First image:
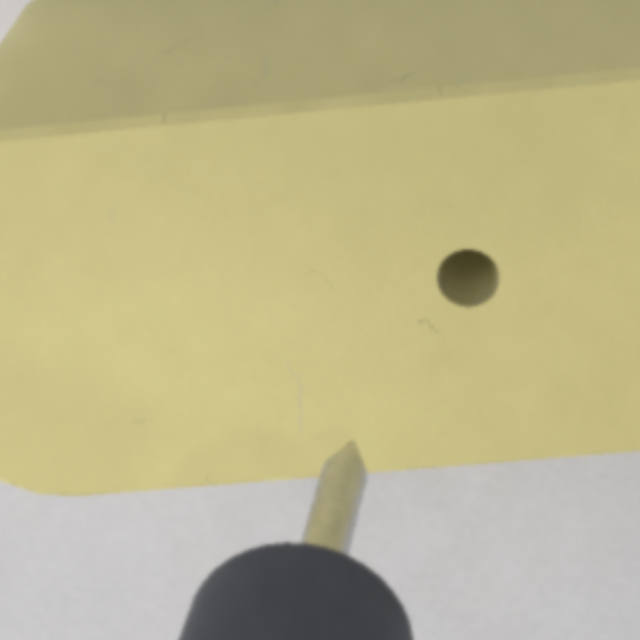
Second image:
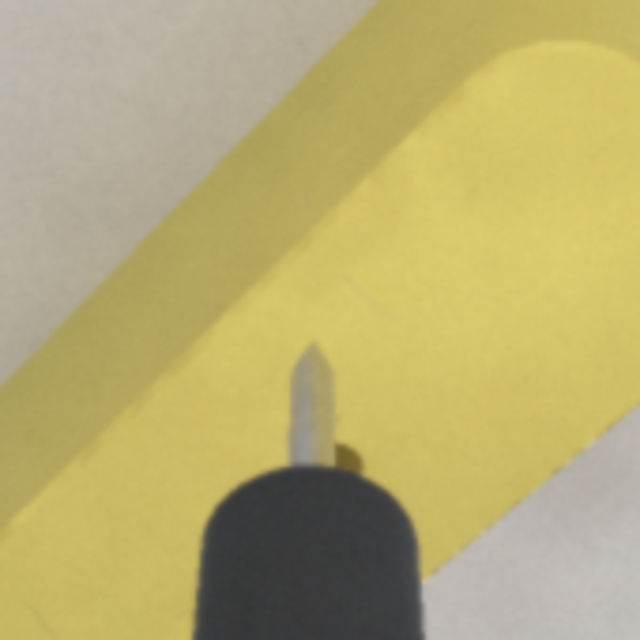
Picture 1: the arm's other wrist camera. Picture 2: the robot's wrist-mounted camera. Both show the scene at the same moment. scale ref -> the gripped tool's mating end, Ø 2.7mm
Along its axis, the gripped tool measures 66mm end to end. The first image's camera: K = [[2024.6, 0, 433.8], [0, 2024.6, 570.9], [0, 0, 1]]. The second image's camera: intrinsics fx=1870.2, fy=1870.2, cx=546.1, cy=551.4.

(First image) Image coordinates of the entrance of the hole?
[468, 278]
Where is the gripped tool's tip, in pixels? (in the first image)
[352, 442]
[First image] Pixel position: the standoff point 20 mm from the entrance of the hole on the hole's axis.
[460, 441]
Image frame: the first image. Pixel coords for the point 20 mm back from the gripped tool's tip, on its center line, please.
[306, 617]
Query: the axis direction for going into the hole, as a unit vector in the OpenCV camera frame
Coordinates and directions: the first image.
[0.03, -0.54, 0.84]
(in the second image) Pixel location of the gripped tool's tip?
[313, 343]
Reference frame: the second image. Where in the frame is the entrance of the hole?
[336, 465]
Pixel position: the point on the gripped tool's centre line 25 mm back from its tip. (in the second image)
[310, 585]
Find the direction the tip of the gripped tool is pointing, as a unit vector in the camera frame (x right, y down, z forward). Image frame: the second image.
[-0.09, -0.60, 0.80]
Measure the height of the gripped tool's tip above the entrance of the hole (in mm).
3.2 mm
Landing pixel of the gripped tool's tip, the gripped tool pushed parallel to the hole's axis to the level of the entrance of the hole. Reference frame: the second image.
[316, 317]
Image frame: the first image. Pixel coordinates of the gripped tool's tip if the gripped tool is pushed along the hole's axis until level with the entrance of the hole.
[356, 417]
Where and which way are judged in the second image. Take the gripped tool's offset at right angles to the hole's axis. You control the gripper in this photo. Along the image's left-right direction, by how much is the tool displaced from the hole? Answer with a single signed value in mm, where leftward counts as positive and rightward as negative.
+2.4 mm
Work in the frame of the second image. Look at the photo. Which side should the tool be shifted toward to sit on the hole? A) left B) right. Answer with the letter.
B
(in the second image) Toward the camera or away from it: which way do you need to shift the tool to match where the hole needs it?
Away
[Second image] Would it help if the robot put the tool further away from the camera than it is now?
Yes
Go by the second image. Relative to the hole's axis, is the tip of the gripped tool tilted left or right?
Left
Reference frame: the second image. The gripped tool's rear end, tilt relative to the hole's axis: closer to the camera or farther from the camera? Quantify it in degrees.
Closer, 1 degree
